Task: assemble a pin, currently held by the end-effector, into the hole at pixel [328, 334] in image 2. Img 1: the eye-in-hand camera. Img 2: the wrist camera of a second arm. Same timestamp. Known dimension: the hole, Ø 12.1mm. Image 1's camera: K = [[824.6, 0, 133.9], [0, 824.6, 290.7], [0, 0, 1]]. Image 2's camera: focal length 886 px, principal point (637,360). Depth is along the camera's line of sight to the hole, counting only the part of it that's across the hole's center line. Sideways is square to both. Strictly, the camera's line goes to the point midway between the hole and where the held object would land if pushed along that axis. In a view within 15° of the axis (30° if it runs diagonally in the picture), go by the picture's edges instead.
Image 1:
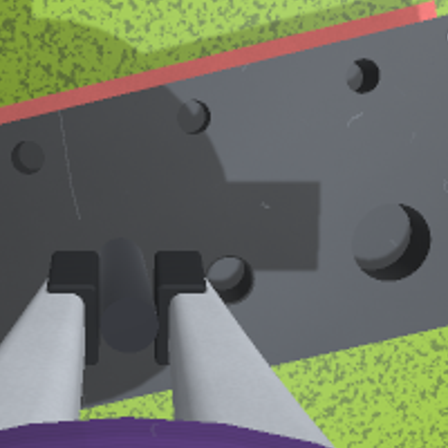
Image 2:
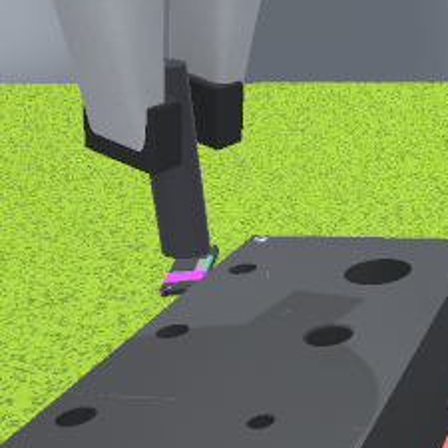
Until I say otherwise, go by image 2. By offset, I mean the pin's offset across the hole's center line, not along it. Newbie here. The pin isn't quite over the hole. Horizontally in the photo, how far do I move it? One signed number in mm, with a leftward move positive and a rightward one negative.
-27.6 mm

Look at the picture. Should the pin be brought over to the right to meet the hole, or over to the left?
right

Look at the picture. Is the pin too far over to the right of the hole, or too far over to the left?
left

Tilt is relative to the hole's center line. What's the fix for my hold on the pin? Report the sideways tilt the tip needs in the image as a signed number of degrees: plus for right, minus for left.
5.7°

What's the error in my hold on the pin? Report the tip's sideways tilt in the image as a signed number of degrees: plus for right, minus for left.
-5.7°

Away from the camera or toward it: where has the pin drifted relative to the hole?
Toward it

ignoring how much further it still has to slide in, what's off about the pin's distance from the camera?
it's too close
